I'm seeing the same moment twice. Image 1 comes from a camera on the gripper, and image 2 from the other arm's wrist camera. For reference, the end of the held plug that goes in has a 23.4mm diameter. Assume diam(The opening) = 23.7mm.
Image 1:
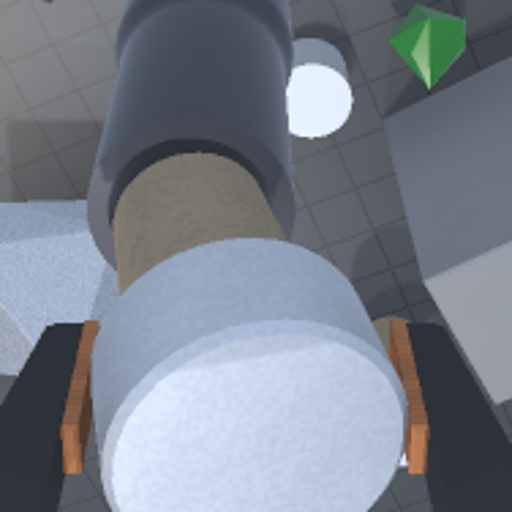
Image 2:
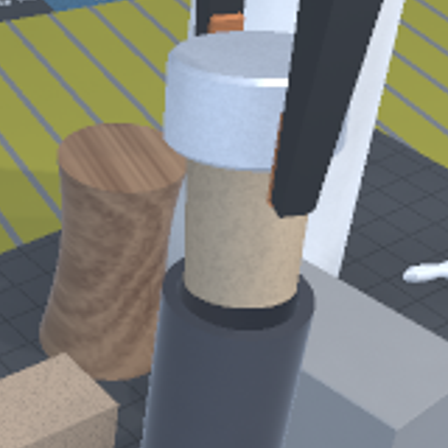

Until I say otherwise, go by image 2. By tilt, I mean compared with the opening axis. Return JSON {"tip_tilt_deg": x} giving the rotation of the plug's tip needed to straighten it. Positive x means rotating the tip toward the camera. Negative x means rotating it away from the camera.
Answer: {"tip_tilt_deg": -11}
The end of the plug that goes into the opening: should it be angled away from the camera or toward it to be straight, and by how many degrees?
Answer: Away from the camera, 11°
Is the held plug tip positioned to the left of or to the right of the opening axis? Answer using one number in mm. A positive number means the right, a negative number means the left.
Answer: 0.0
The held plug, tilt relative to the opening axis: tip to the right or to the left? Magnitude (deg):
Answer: right, 4°
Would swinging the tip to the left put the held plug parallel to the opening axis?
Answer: yes
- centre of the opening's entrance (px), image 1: (190, 212)
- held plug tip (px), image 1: (190, 220)
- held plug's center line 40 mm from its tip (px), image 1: (248, 416)
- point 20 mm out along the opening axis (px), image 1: (183, 295)
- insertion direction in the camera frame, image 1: [0.00, -0.40, 0.92]
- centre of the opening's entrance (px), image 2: (238, 292)
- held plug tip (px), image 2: (239, 283)
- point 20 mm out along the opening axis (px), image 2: (253, 209)
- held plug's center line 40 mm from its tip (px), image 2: (257, 86)
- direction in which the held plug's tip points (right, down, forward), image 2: [0.03, 0.89, 0.46]
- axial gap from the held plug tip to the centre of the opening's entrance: 2.3 mm
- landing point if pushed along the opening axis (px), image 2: (238, 292)
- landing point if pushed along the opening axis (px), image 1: (191, 212)
